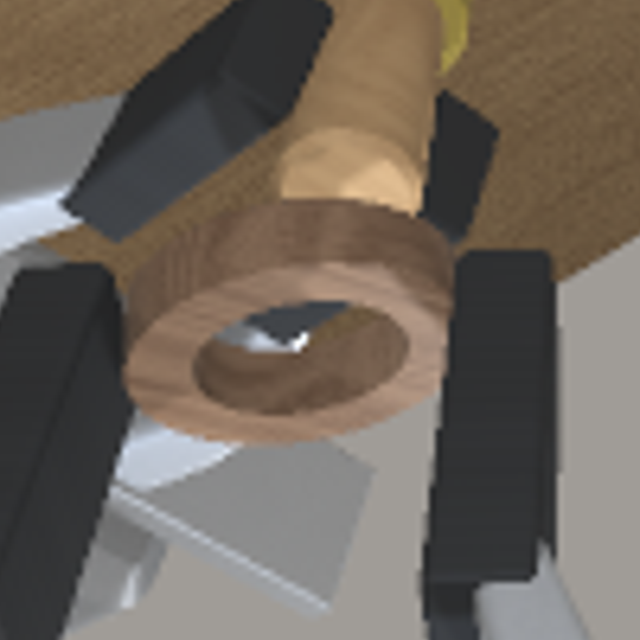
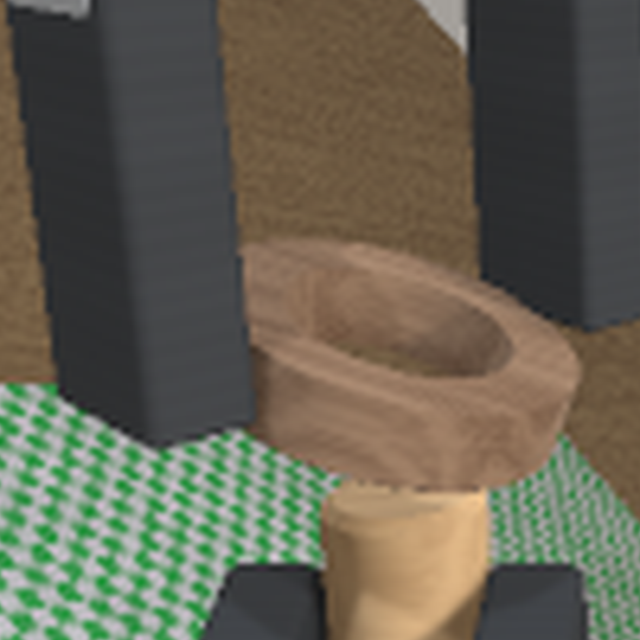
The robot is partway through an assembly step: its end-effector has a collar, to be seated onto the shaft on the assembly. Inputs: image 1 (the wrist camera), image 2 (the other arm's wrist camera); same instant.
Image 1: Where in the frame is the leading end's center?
(295, 293)

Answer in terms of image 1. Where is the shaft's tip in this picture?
(345, 195)

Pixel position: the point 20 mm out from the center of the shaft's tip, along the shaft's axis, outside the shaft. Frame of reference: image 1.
(315, 340)

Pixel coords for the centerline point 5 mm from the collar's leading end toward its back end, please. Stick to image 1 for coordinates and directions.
(300, 339)

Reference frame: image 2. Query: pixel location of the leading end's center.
(377, 396)

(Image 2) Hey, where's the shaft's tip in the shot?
(402, 490)

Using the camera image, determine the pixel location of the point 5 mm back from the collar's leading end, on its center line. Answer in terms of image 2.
(393, 343)

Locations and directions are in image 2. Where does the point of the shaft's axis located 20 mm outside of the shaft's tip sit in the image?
(387, 272)

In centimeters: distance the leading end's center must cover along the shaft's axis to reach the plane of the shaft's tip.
1.1 cm

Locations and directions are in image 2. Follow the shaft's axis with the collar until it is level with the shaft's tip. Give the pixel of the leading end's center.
(386, 512)

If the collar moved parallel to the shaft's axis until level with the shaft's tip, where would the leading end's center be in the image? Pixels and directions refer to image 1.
(312, 220)

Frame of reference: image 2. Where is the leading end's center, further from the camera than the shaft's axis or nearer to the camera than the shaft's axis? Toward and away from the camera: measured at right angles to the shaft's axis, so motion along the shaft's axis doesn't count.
Nearer

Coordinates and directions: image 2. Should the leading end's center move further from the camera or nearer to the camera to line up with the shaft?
Further

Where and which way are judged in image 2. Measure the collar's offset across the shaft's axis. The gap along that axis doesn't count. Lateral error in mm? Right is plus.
-2 mm

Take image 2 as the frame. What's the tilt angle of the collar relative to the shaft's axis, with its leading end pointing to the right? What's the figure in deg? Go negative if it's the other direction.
-18

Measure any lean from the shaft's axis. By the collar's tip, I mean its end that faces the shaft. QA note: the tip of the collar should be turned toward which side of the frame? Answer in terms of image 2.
Right

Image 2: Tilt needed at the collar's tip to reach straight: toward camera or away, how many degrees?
Toward, 8°

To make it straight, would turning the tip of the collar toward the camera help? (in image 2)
Yes

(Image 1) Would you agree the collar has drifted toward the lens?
No

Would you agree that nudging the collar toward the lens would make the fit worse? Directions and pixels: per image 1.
No
